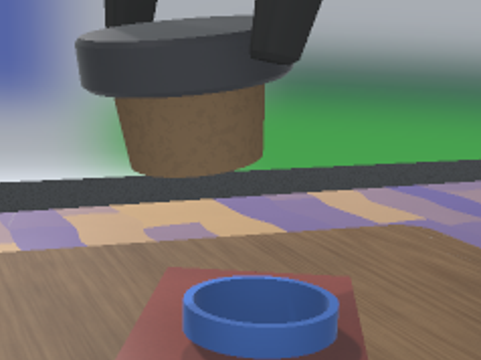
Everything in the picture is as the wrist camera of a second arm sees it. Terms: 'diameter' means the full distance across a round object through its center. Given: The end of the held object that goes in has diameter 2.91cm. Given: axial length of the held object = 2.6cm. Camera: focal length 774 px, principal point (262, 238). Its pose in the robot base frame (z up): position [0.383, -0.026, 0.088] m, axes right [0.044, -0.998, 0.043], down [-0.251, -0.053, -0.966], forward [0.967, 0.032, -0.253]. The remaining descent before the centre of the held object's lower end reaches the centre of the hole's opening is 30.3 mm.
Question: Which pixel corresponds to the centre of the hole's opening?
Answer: (261, 299)
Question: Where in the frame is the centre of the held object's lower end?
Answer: (197, 158)
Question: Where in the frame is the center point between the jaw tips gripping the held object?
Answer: (191, 55)
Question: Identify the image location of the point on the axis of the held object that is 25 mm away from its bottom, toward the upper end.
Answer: (183, 30)
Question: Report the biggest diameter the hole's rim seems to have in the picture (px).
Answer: 137 px
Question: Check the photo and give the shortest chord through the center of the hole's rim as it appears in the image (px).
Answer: 45 px
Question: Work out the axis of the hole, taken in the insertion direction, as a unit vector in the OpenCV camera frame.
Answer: [-0.04, 0.97, 0.25]
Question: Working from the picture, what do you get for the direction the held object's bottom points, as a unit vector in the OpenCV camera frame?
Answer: [0.07, 0.93, 0.36]
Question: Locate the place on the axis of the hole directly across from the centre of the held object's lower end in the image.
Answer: (267, 159)
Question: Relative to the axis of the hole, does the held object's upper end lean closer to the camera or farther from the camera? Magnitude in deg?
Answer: closer, 6.0 degrees
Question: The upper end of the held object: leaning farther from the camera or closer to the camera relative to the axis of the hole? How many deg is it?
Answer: closer, 6.0 degrees
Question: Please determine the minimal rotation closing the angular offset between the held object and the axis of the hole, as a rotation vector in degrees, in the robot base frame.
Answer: [6, 6, 0]
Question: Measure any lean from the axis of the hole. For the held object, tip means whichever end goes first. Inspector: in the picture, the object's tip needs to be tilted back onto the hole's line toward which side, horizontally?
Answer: Left
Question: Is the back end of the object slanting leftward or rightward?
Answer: It slants leftward.
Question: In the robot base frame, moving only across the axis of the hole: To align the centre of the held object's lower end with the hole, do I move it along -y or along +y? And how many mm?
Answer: -y, 14.0 mm
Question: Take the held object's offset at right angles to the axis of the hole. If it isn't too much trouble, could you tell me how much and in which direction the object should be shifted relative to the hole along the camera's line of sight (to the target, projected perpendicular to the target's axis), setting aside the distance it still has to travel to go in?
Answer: 2.7 mm away from the camera
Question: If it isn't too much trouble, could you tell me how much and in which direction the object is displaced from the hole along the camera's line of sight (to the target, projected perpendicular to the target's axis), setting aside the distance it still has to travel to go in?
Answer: 2.7 mm toward the camera
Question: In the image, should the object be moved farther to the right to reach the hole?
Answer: Yes
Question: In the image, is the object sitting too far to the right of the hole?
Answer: No
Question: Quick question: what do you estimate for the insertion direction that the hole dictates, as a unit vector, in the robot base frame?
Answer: [0.00, 0.00, -1.00]
